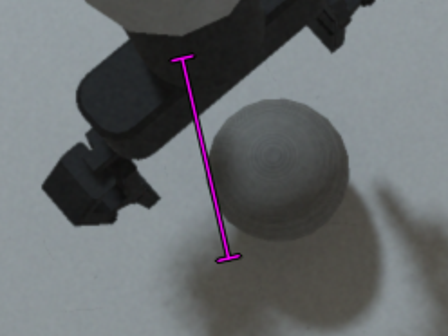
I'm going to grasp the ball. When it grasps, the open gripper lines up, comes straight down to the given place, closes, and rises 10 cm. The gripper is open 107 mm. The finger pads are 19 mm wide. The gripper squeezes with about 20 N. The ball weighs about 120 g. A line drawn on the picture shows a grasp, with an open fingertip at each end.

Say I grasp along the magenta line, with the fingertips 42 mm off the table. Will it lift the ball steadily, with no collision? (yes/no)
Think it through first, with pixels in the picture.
Open fingertips: [182, 58] and [228, 258]
Way in: clear.
The fingers overlap it by 22 mm from their tips.
They only catch its edge, so the first finger pushes it aside.
Answer: no
